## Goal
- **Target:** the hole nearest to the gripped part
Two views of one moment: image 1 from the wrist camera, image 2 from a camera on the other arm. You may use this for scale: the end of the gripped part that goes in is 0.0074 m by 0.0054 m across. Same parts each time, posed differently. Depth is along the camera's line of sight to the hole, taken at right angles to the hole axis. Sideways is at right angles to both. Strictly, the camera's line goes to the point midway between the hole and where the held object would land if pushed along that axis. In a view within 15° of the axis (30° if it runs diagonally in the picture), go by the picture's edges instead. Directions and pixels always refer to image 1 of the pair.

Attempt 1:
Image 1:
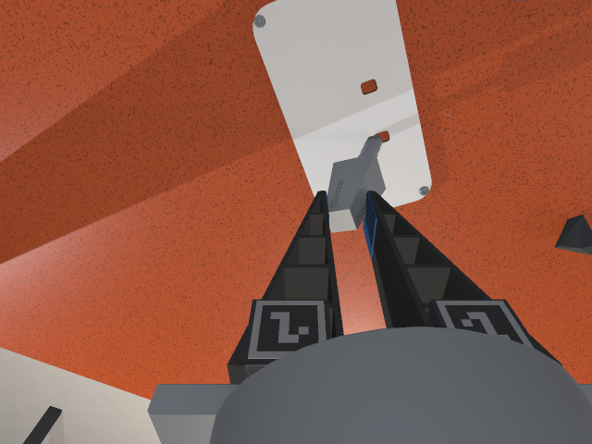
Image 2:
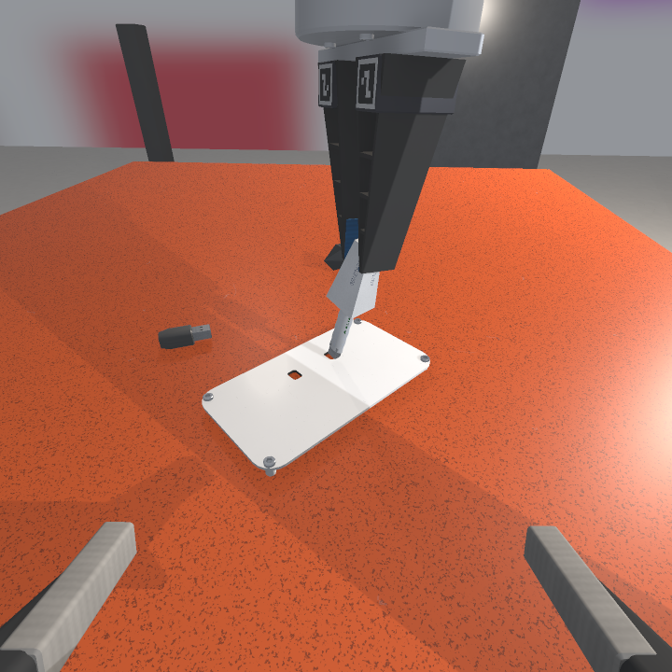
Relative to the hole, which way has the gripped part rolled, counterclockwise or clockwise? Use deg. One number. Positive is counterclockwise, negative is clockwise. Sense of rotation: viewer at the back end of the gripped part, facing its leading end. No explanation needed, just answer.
0.9
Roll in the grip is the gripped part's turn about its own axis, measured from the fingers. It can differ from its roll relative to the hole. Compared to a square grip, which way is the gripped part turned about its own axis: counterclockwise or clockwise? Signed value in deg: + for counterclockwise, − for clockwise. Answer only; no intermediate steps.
21.8
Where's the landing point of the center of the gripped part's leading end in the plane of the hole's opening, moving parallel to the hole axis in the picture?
(374, 138)

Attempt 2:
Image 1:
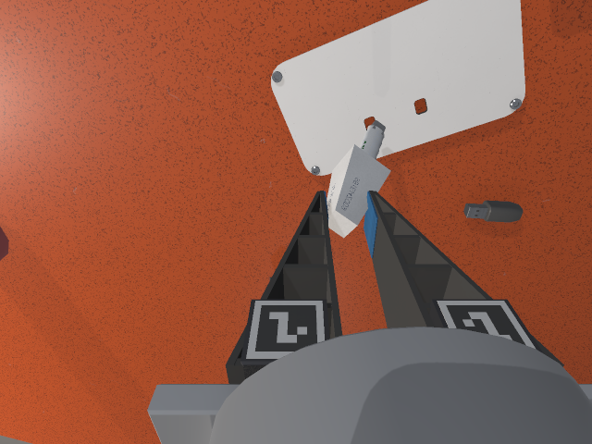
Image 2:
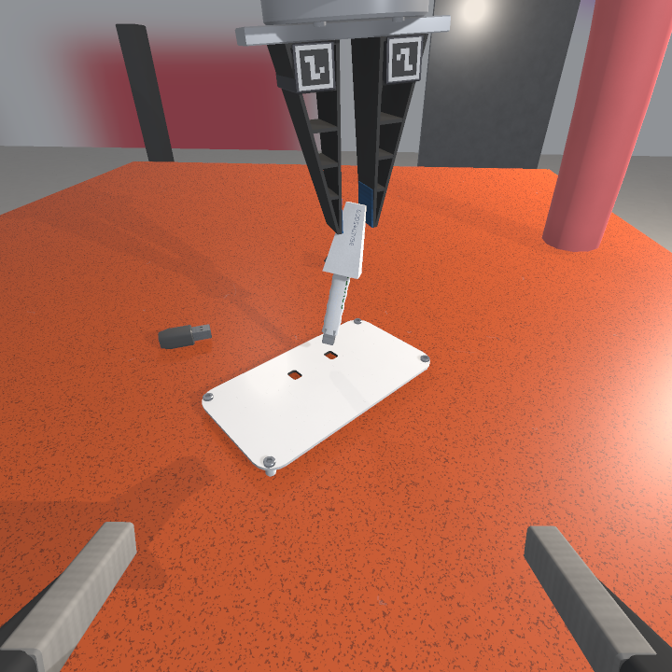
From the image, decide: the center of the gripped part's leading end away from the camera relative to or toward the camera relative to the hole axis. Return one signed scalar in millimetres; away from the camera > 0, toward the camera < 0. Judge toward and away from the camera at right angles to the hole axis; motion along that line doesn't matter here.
-1.3
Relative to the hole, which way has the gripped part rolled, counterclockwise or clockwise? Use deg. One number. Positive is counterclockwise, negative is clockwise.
36.8
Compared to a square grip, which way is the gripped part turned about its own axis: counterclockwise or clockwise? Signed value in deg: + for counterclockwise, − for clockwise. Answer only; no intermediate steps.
-29.8
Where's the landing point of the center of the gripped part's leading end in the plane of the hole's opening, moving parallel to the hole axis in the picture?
(375, 119)

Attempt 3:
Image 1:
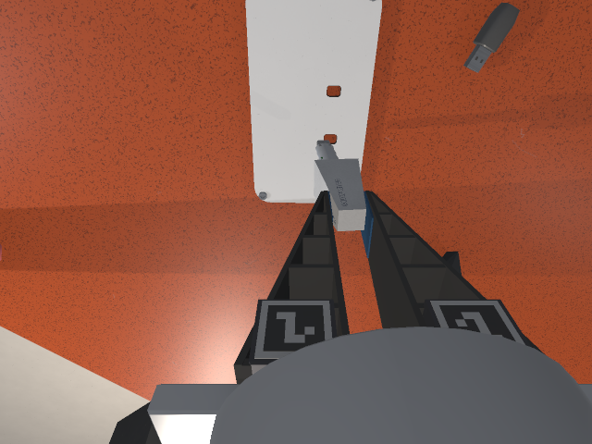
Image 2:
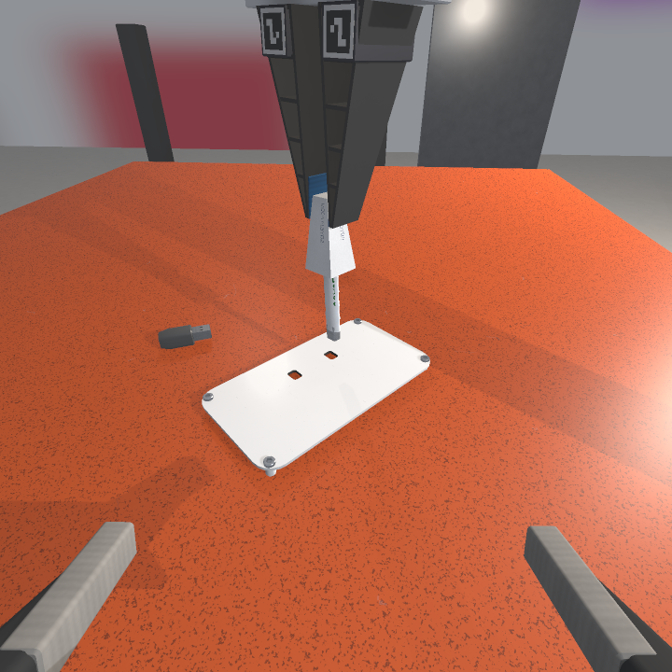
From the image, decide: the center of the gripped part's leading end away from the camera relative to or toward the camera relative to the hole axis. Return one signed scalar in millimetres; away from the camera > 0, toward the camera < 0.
-4.9
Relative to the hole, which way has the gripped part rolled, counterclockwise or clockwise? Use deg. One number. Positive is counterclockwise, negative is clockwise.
1.9
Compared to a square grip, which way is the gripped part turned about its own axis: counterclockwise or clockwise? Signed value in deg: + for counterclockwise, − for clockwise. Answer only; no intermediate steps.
0.0
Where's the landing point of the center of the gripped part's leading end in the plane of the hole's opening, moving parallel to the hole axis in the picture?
(320, 134)

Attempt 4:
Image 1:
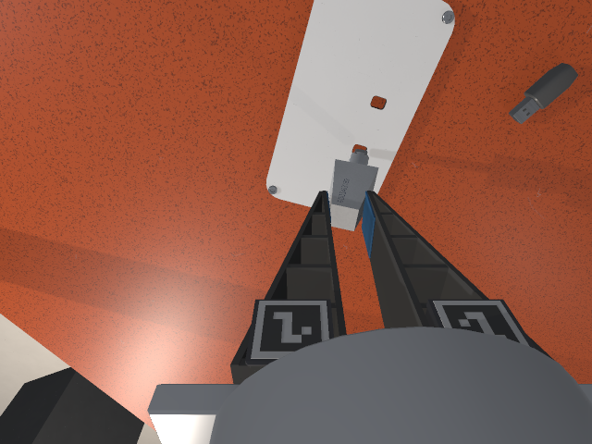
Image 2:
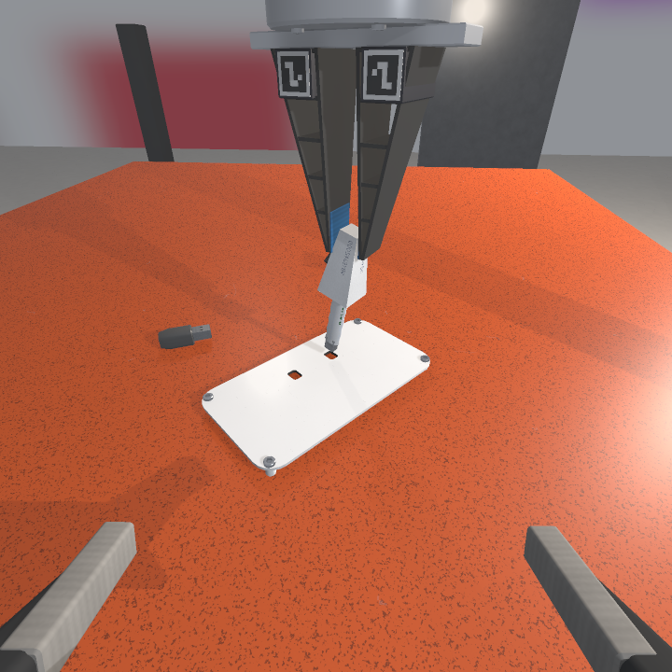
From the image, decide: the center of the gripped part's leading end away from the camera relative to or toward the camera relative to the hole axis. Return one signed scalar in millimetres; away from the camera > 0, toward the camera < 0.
-0.2
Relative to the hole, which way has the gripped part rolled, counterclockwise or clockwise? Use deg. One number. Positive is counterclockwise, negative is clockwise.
9.8
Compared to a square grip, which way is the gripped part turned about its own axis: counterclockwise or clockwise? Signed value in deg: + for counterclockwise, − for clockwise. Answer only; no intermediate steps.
-7.3
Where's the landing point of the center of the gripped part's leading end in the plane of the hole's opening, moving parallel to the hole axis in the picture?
(359, 150)

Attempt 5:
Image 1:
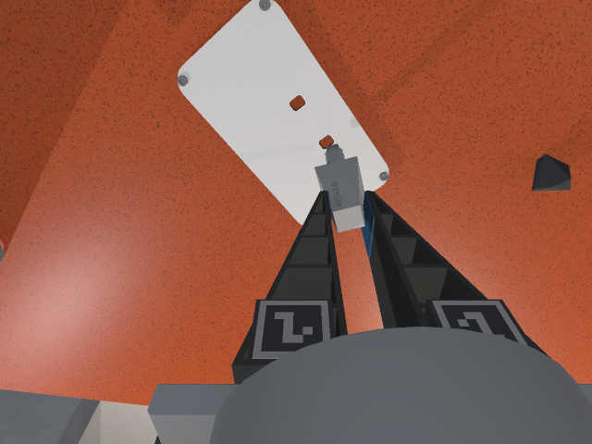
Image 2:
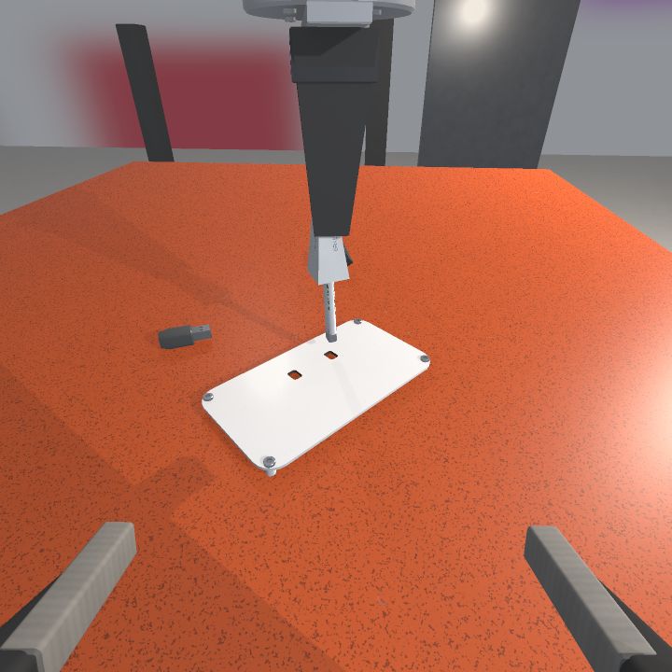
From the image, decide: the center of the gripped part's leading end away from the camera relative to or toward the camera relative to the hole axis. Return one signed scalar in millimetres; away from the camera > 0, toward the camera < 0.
1.3
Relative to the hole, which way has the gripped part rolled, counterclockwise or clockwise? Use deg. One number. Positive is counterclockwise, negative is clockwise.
-21.6
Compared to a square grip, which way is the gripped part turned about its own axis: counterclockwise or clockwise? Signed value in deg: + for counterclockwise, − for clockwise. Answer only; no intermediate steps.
15.5
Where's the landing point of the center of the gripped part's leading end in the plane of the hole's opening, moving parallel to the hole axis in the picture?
(331, 143)

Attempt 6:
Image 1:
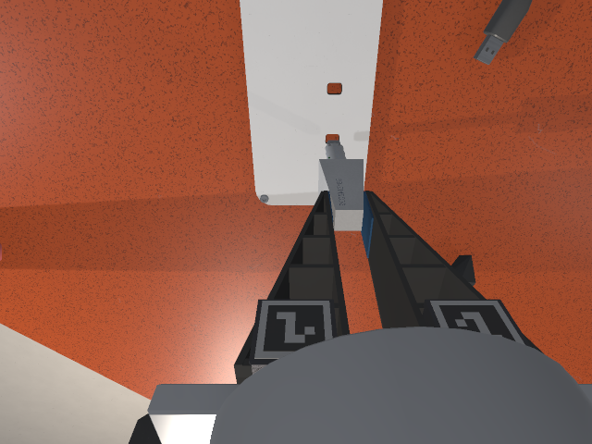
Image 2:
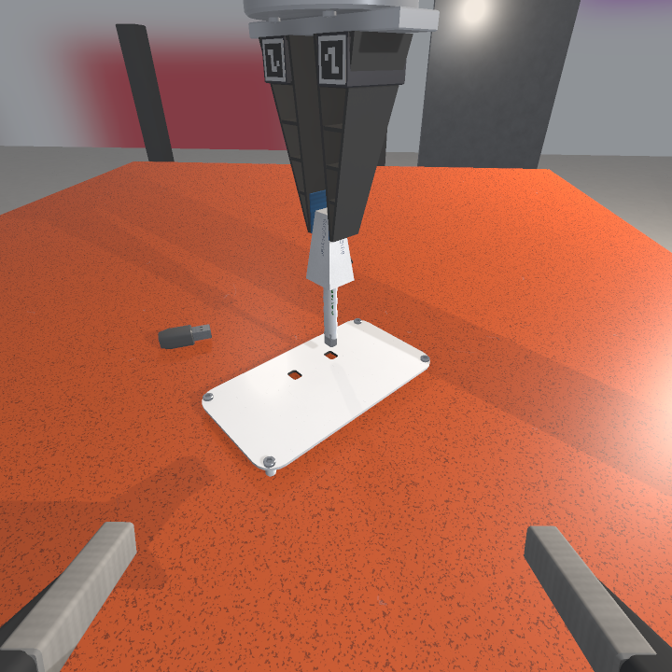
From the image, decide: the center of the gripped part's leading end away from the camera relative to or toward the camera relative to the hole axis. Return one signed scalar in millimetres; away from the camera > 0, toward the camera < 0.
0.0
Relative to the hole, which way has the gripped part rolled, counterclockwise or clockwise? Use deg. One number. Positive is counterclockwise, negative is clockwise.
0.0
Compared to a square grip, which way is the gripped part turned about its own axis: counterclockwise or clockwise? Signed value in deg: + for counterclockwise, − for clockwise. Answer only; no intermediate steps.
0.0
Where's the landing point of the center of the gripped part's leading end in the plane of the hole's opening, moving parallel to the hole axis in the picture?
(332, 139)
